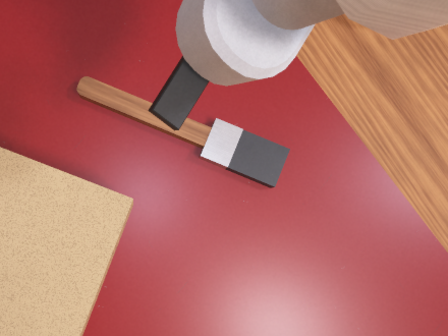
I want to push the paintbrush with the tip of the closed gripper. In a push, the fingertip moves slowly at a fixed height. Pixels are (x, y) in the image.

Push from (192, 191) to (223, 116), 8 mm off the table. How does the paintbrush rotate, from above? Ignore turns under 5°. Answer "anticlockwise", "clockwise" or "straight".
anticlockwise
